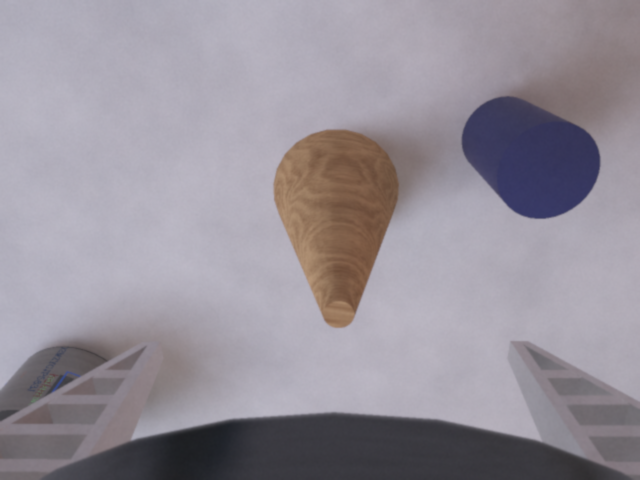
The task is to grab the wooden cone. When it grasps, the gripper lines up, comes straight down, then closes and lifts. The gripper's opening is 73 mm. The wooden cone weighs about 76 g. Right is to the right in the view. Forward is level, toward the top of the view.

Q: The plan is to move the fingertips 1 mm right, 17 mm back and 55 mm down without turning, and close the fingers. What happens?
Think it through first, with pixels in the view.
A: Open fingertips: (224, 291) and (450, 290)
Their height above the table: 94 mm
Way in: clear.
The fingers overlap it by 16 mm from their tips.
Width at the pads: 16 mm
Once gripped, the pads press on it about 15° from head-on.
Weight: about 76 g
Center of mass: (336, 216), 2 mm horizontally from the middle of where it's gripped
The pads can hold that.
Answer: It's held firmly, and lifts cleanly.

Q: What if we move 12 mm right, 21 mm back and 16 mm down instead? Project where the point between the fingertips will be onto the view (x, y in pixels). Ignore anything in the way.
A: (377, 380)

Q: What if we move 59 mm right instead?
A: (615, 353)

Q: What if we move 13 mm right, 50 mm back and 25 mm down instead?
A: (374, 437)
